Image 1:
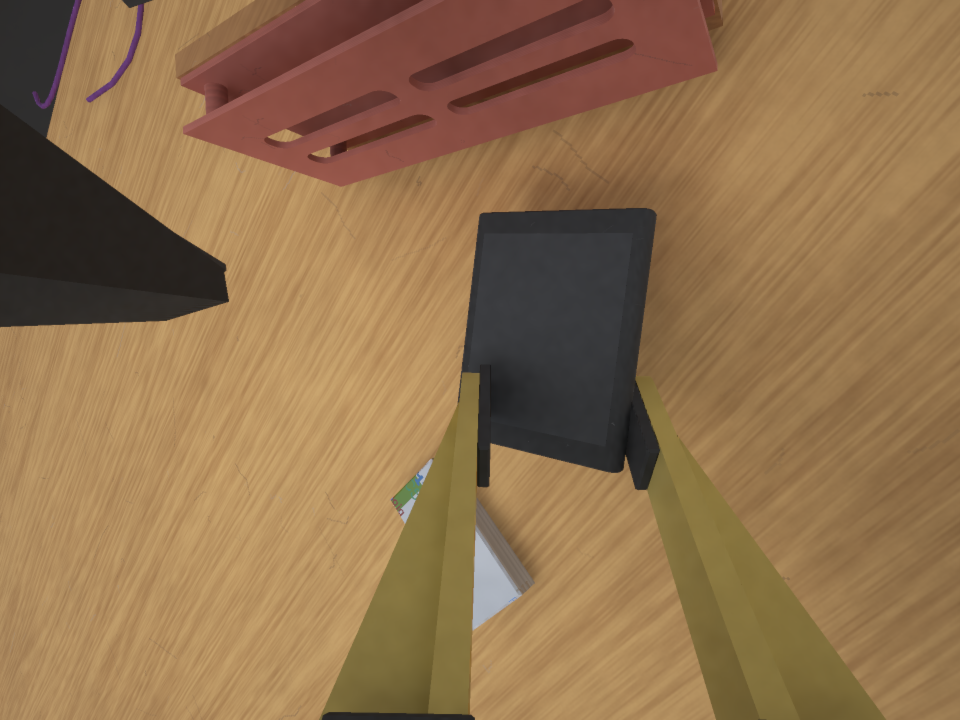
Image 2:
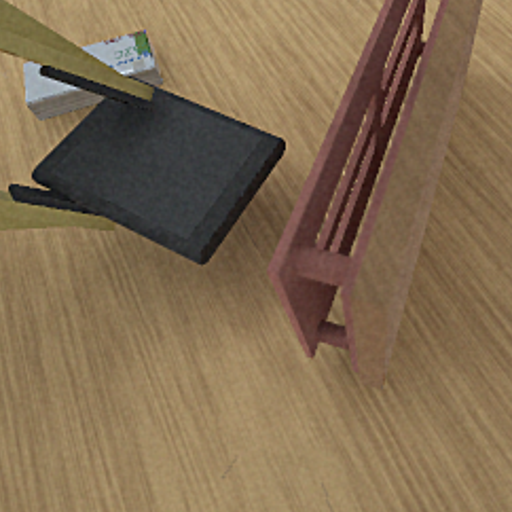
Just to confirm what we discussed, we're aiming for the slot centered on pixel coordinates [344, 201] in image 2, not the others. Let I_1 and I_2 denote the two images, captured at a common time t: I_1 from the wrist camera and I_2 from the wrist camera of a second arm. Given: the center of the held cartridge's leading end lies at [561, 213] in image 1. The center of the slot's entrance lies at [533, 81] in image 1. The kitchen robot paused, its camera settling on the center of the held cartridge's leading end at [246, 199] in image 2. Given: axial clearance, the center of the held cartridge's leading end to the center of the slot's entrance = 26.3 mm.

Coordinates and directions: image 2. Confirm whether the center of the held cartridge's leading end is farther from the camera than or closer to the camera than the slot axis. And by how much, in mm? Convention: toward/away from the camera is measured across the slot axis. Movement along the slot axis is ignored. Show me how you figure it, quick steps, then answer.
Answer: Image 2: leading end at [246, 199], slot at [344, 201]
Image 1: leading end at [561, 213], slot at [533, 81]
Let g be the gap along the axis, d the offset away from image 2's camera, and s the offset downward in image 2
s ≈ 5.2 mm
In image 2 it looks 24.7 mm out along the axis: 0.98 g - 0.21 d = 24.7
In image 1 it looks 25.9 mm out along the axis: 0.88 g + 0.47 d + 0.04 s = 25.9
Solving: g = 26.3 mm, d = 5.3 mm
So: Farther, 5.3 mm
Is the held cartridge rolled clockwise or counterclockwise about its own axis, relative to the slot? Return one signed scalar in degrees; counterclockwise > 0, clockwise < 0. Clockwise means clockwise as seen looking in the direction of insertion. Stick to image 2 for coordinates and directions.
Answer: -1
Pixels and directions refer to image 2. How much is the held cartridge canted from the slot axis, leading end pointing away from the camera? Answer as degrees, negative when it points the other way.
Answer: -2
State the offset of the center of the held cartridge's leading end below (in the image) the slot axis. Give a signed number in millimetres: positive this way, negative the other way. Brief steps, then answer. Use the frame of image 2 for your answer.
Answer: Leading end at [246, 199], slot at [344, 201]
Gap along the axis ≈ 26.3 mm
Pushed straight in, it lands at [343, 223]
Its miss has a component of 21.4 px down in the image
Scale that way ≈ 4.14 px/mm
Offset = 21.4 / 4.14 = 5.2 mm
So: +5.2
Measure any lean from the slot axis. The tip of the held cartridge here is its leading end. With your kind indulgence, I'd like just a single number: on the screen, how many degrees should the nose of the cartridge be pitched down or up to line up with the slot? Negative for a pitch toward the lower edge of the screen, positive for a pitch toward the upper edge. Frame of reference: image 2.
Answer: +9°
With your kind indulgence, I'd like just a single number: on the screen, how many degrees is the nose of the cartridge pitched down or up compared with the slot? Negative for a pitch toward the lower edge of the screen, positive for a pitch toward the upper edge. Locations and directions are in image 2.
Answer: -9°
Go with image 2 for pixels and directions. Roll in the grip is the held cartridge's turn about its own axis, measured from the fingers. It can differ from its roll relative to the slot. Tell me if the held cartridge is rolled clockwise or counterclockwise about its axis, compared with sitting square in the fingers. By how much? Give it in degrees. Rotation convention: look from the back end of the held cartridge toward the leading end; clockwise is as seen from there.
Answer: Counterclockwise, 31°
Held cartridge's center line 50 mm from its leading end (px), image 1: [533, 439]
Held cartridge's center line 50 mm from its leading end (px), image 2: [94, 130]
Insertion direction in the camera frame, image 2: [0.95, 0.24, -0.18]
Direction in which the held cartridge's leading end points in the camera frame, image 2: [0.90, 0.39, -0.21]
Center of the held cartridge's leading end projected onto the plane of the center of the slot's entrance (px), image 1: [555, 93]
